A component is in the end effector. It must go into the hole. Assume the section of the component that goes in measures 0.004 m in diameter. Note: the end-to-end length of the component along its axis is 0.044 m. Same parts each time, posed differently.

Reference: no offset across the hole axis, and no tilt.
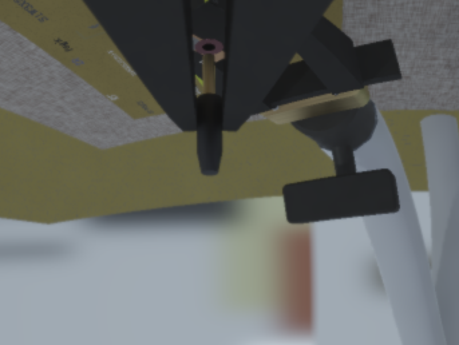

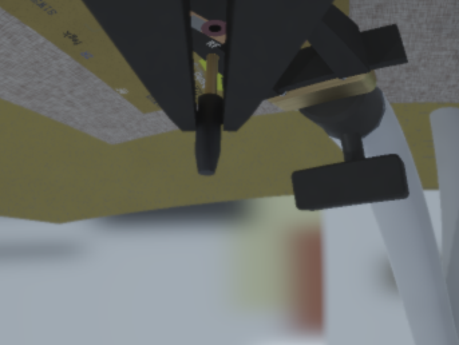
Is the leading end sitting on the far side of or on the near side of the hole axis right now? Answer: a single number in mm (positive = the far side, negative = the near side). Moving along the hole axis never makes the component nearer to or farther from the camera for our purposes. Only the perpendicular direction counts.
1
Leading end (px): [212, 55]
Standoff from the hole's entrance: 12 mm

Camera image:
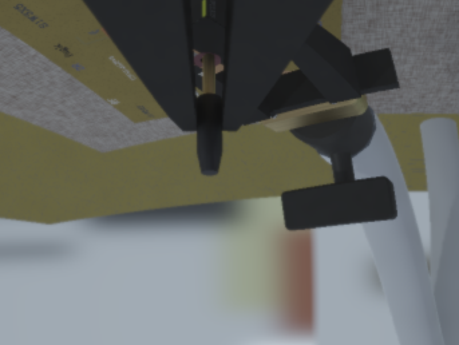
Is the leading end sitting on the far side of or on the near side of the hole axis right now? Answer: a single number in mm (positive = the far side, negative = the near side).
-3
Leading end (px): [208, 55]
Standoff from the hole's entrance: 0 mm

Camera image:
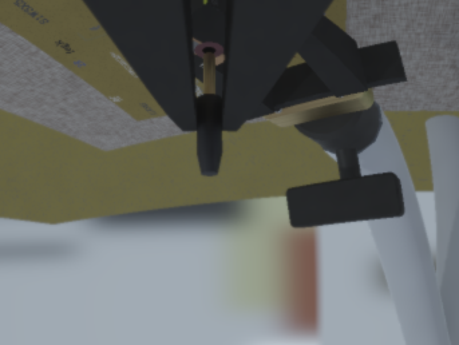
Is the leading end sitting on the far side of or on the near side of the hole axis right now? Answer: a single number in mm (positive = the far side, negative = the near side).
1
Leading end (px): [209, 54]
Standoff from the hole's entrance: 1 mm

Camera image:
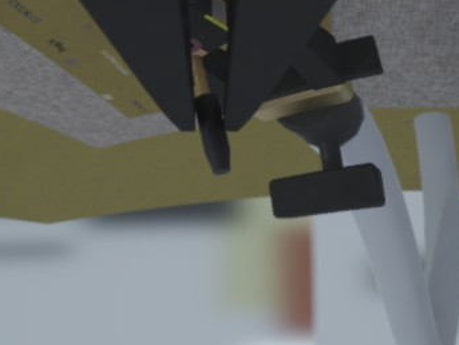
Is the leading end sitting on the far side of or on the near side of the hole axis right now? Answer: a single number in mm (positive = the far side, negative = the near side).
-4
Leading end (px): [195, 56]
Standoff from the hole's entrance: 8 mm

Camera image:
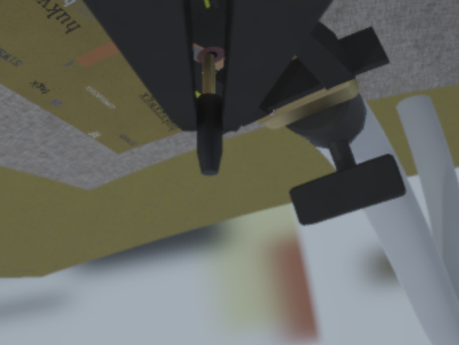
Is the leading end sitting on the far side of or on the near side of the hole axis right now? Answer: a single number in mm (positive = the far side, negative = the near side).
-1
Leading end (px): [208, 55]
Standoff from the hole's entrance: 0 mm

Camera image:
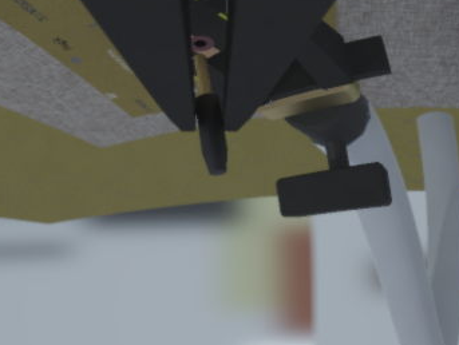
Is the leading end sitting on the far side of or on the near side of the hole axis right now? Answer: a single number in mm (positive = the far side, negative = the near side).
-4
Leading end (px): [199, 55]
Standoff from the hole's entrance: 9 mm

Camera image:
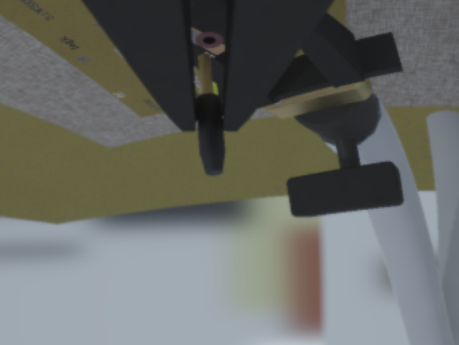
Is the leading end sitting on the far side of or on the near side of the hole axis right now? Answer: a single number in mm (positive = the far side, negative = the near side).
-1
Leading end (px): [204, 55]
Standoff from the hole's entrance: 8 mm
